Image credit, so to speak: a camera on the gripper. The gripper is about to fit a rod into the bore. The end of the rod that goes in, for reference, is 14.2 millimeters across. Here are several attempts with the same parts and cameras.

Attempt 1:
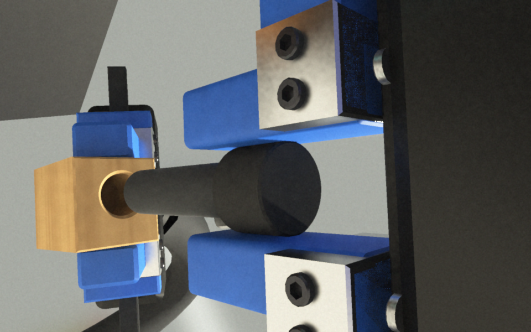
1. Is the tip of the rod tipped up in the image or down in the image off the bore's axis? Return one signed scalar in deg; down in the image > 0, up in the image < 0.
-3.1

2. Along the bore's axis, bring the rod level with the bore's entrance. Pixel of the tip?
(128, 194)

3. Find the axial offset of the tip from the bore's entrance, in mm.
11 mm

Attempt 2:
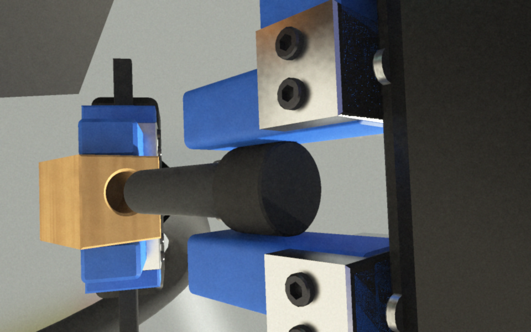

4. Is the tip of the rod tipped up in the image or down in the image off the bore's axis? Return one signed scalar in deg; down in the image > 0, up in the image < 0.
0.0

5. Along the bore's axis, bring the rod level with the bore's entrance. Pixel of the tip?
(127, 192)

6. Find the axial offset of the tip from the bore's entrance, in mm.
12 mm
